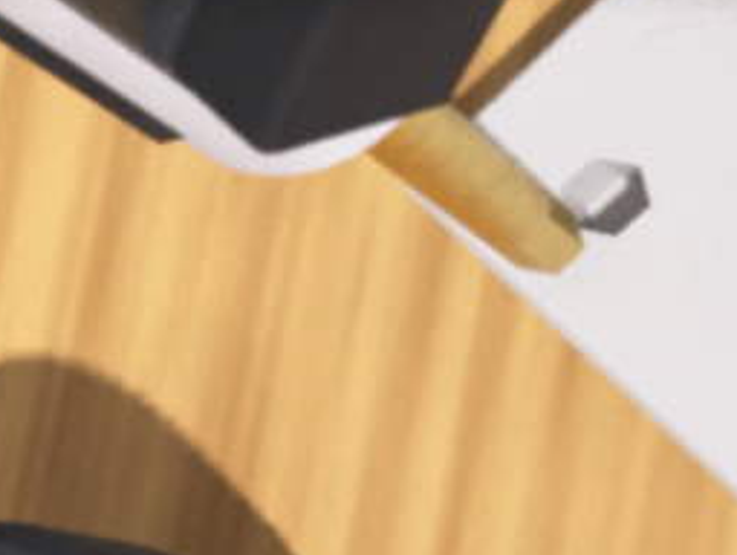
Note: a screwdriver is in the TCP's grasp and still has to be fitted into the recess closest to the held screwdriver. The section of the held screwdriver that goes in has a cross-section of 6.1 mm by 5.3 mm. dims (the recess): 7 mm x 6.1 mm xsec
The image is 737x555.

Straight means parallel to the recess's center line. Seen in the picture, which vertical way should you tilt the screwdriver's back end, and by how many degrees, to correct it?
Down, 3.4°
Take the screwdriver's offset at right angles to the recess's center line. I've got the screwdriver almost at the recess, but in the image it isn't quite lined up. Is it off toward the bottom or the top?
bottom
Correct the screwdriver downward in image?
No
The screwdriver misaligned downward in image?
Yes
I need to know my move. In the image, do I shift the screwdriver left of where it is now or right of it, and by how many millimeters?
Right of it, 4.3 mm
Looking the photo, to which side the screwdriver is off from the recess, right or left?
Left
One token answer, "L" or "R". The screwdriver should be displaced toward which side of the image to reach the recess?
R
